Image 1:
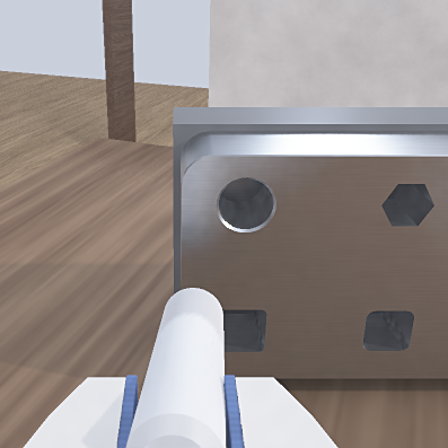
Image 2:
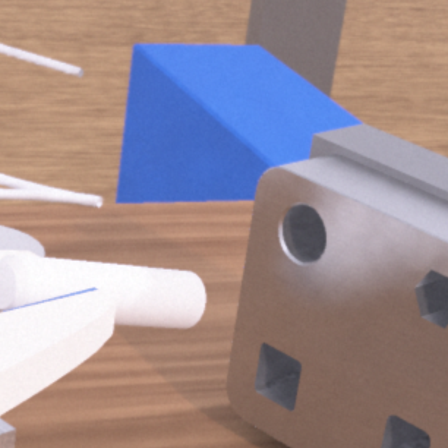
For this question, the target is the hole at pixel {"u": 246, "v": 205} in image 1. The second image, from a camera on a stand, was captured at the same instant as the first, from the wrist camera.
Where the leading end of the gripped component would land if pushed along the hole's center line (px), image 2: (250, 283)

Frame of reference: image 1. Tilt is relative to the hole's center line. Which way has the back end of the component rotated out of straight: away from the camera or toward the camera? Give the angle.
Toward the camera, 15°

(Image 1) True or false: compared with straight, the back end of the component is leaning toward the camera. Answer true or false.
true
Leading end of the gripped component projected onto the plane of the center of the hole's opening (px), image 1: (192, 268)
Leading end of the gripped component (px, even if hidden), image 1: (193, 313)
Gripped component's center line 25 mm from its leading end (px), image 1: (188, 358)
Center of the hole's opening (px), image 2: (302, 234)
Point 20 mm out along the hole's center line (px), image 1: (255, 240)
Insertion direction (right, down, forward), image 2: [0.72, -0.26, 0.64]

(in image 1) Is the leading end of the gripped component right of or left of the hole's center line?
Left

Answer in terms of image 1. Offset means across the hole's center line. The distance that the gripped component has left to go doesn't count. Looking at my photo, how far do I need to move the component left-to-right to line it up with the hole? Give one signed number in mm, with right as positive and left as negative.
+17 mm

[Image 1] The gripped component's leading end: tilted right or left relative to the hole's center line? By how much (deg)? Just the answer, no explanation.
Right, 2°

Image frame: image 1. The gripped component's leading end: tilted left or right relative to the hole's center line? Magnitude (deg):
Right, 2°
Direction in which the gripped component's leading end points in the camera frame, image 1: [0.07, -0.11, 0.99]
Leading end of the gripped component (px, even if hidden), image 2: (190, 300)
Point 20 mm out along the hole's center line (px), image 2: (246, 248)

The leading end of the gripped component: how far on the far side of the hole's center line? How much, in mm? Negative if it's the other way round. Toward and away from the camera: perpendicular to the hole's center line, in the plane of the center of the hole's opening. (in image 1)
17

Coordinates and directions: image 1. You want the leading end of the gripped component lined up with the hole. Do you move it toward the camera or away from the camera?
Toward
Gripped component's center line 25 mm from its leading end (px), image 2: (117, 294)

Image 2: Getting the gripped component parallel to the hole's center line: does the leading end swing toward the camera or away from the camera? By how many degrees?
Toward, 4°

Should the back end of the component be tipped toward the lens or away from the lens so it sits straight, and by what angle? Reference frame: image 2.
Away from the lens, 4°

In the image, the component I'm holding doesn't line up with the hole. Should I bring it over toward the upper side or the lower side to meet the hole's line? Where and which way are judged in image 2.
upper

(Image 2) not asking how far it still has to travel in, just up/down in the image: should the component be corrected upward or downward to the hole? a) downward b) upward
b
